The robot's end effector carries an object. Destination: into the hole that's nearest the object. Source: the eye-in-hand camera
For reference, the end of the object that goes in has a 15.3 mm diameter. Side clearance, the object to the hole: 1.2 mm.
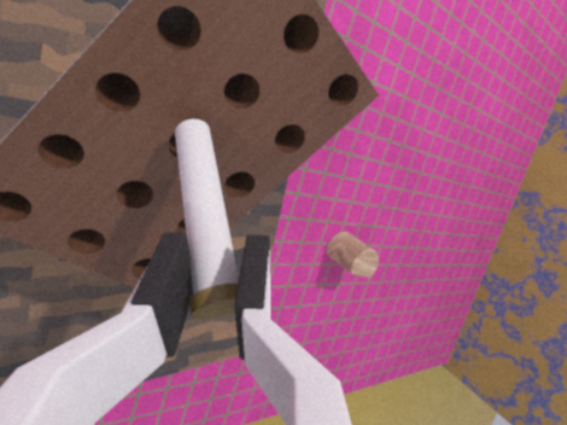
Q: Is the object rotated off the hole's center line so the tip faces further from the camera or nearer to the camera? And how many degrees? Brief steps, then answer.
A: If it were straight, the object would be seen about 25° from end-on
It's seen about 46° from end-on
Its back end leans 46 - 25 = 21° further from the camera, so its tip points nearer to the camera
Answer: 21° nearer
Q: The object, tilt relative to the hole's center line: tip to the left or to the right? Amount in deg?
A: 0°
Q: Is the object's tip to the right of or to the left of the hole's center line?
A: right
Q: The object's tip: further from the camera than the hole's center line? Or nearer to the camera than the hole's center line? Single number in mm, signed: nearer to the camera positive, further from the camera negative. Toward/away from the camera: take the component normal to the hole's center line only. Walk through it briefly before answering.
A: Tip at (192, 129), hole at (187, 144)
Gap along the axis ≈ 8.0 mm
Pushed straight in, it lands at (191, 123)
Its miss has a component of 21.3 px nearer to the camera
Scale that way ≈ 1.84 px/mm
Offset = 21.3 / 1.84 = 11.6 mm
Answer: 11.6
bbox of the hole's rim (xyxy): [168, 128, 205, 160]
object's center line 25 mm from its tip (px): (198, 172)
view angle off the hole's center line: 27°
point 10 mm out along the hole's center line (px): (188, 154)
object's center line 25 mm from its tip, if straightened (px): (196, 155)
